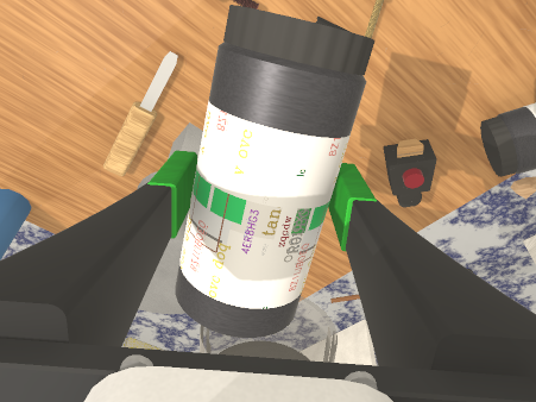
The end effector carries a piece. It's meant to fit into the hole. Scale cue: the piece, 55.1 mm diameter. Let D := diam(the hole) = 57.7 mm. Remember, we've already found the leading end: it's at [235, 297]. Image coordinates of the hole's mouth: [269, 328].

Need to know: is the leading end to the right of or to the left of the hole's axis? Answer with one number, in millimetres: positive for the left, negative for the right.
16.2
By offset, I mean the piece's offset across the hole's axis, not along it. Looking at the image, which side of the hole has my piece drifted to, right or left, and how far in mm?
Left, 16.2 mm
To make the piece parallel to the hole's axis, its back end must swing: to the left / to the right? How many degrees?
8.8° left
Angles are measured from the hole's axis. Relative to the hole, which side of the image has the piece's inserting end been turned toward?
Left
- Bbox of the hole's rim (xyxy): [206, 291, 331, 376]
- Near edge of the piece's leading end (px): [230, 336]
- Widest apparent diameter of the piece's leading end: 113 px
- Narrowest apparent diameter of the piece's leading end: 69 px
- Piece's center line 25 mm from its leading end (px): [247, 250]
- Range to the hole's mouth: 20.4 cm
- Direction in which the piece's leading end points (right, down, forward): [-0.22, 0.91, 0.34]
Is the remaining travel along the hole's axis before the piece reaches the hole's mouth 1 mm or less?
No
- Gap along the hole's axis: 15.2 mm
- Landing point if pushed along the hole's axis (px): [234, 325]
